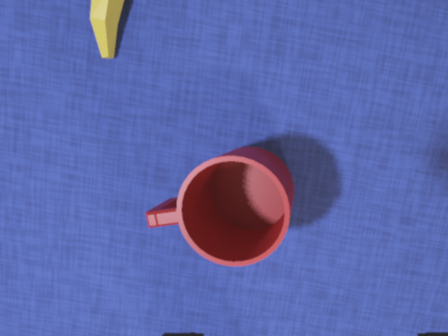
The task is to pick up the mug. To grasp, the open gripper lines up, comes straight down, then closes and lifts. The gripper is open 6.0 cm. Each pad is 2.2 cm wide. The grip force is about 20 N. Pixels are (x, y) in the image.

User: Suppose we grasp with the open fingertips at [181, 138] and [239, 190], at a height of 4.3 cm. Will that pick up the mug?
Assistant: Yes.
